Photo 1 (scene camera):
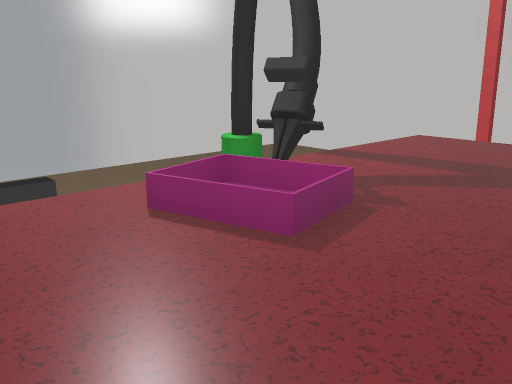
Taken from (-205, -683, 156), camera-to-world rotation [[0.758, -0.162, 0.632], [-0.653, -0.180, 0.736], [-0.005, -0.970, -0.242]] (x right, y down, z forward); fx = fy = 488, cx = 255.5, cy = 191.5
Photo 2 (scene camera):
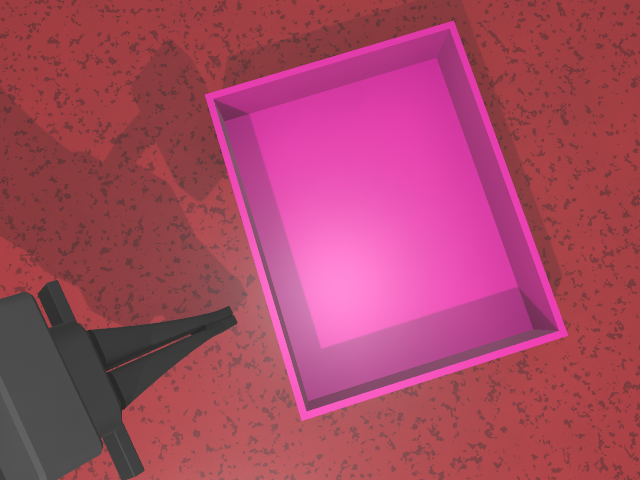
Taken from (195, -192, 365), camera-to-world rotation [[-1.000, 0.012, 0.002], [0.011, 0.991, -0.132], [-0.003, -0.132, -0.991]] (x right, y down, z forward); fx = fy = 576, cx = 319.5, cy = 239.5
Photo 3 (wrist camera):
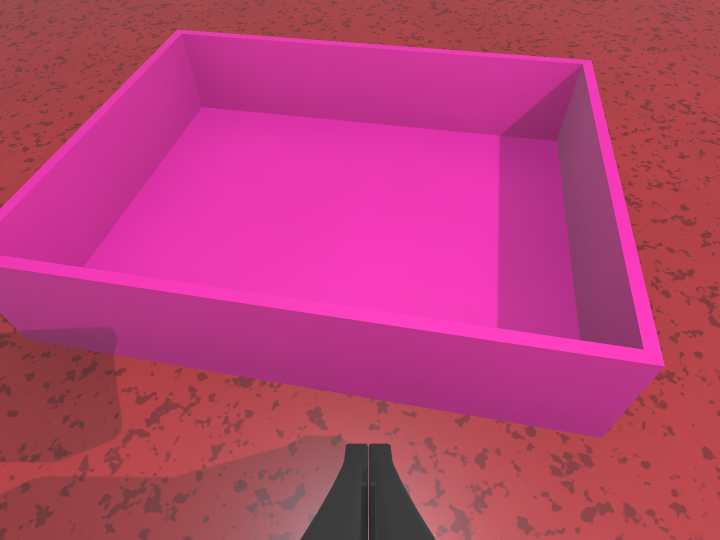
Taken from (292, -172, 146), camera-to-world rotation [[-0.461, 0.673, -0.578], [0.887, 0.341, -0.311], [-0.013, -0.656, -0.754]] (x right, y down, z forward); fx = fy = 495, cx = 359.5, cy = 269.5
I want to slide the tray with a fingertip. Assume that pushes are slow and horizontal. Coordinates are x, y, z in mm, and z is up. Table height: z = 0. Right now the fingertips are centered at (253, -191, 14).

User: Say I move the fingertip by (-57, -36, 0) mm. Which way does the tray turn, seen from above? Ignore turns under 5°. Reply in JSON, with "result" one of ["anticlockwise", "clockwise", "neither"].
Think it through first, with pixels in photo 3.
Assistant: The push goes from (368, 476) to (349, 278).
In photo 3, it goes mostly up.
The center of mass is at (339, 200).
The push's line passes through the center of mass.
Pushing up, through the center of mass, slides it with almost no turn.
Answer: {"result": "neither"}

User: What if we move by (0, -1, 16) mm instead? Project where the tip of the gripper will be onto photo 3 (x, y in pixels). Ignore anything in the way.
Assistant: (364, 452)

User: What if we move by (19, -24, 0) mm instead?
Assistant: (249, 501)
